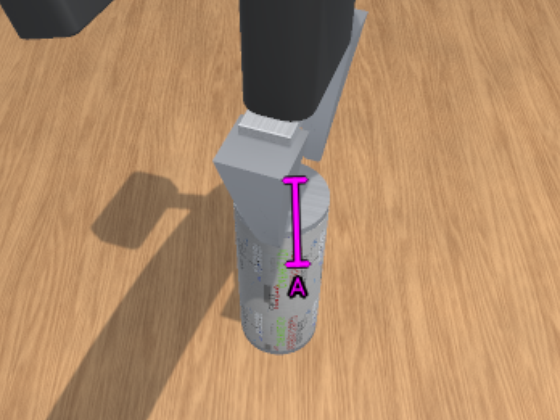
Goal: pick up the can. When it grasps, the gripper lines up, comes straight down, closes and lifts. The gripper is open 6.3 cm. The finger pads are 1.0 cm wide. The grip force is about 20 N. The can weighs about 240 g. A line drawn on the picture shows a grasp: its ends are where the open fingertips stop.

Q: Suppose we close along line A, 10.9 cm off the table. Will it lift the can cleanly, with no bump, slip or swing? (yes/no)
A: yes
